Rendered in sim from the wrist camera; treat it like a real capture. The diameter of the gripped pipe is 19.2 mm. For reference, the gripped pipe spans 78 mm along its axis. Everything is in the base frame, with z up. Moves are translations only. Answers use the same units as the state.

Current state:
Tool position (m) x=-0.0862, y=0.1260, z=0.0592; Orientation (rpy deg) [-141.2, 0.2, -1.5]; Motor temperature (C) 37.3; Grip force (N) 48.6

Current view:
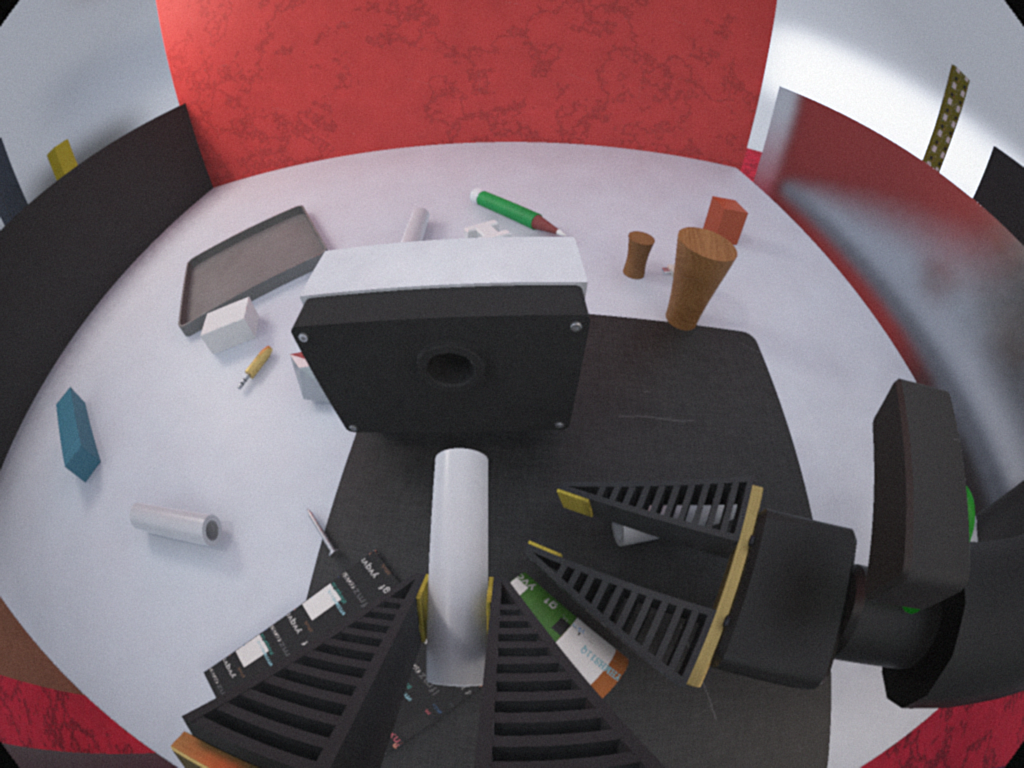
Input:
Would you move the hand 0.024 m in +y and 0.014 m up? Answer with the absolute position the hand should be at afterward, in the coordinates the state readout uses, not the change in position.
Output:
x=-0.0862, y=0.1500, z=0.0732
